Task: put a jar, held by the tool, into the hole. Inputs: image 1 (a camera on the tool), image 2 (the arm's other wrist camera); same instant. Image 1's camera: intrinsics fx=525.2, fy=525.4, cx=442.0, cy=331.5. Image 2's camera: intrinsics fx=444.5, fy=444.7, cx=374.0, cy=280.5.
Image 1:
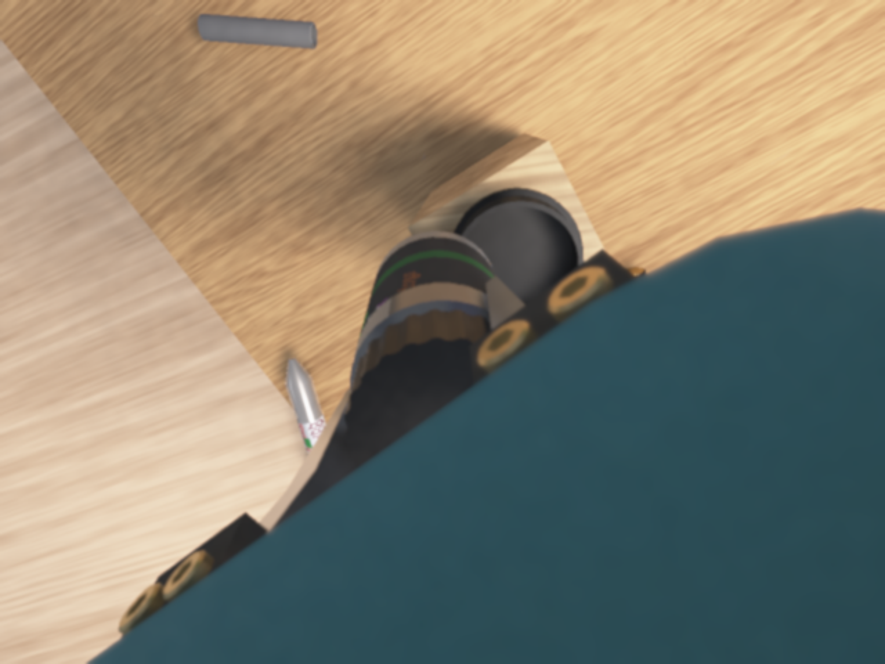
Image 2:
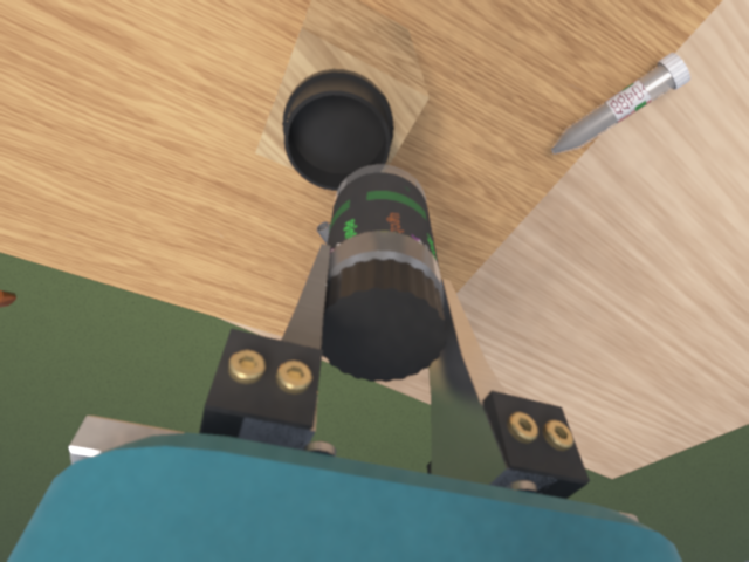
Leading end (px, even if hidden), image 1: (435, 289)
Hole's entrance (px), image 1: (518, 267)
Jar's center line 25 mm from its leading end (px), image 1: (437, 322)
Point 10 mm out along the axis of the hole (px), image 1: (520, 276)
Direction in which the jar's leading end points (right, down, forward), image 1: [-0.04, -0.40, 0.92]
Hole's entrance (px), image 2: (337, 144)
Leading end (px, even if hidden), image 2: (380, 206)
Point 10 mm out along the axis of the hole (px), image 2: (336, 157)
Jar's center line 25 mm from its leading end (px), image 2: (380, 241)
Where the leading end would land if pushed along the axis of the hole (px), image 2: (379, 189)
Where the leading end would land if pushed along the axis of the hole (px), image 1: (438, 277)
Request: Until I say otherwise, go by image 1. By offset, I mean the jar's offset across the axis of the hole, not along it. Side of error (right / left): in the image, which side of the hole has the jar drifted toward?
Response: Left
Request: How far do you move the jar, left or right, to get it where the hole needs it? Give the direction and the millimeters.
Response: 24 mm right
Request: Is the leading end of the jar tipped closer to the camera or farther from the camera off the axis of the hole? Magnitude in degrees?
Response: 1° closer
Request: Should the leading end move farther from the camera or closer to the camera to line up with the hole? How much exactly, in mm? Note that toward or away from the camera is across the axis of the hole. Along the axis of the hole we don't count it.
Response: 3 mm closer
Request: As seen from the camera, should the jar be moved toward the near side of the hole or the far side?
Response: near
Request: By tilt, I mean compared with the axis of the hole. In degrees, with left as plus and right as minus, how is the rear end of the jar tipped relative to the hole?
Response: -6°
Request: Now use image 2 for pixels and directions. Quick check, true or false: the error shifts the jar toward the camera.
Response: False
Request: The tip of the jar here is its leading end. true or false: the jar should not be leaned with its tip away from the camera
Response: true
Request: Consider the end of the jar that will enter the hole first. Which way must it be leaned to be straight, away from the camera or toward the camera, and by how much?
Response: Toward the camera, 6°
